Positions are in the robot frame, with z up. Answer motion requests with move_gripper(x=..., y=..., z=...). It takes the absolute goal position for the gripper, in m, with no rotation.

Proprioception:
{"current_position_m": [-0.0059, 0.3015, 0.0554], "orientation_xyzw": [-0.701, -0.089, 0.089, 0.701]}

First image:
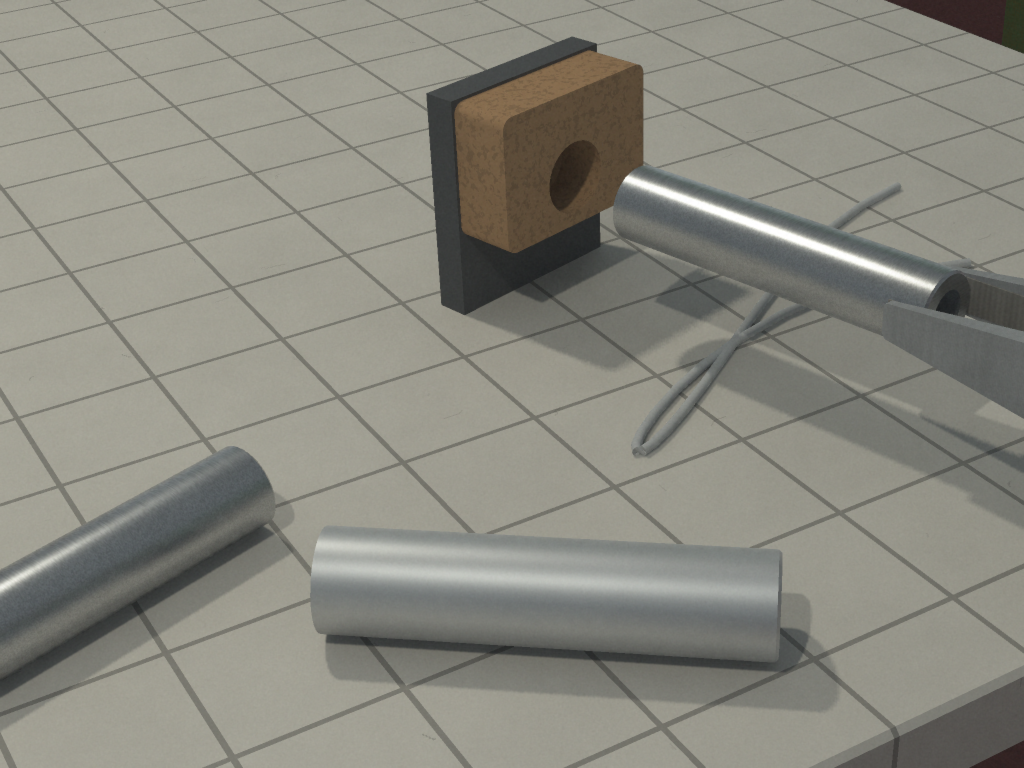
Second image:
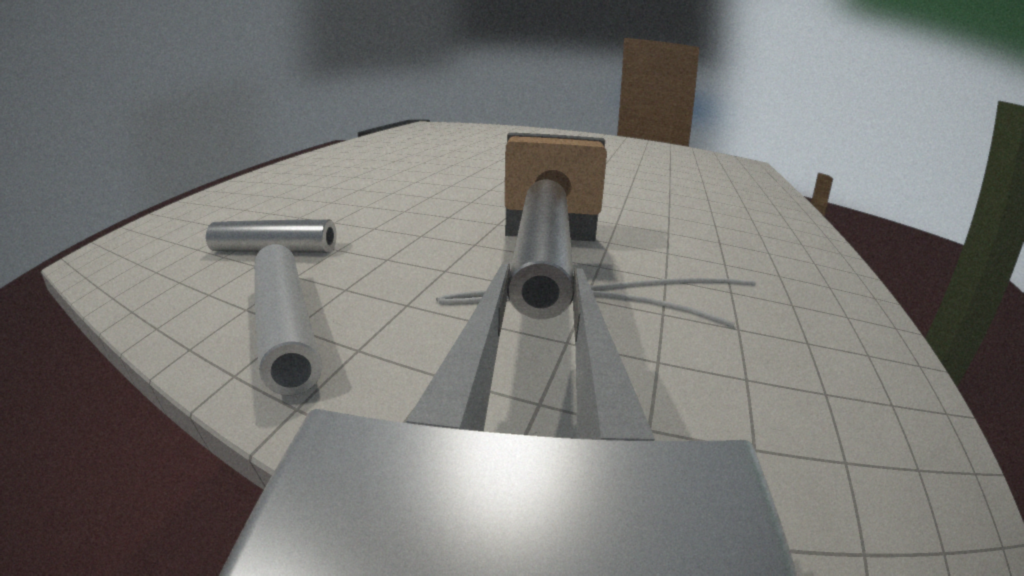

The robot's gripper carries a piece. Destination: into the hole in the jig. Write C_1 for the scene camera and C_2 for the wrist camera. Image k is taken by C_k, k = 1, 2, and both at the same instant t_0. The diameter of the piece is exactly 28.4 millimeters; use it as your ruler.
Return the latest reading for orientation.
[-0.701, -0.089, 0.089, 0.701]

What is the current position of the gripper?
[-0.0059, 0.3015, 0.0554]
